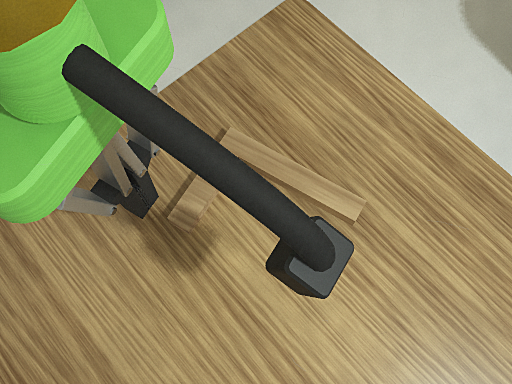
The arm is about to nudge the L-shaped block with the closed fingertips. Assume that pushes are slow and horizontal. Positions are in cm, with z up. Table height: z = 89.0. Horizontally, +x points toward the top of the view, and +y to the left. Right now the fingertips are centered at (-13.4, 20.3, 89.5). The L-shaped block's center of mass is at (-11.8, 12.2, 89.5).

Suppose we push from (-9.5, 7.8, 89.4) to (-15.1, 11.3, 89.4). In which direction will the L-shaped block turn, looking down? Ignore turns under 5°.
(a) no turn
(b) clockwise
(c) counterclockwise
b
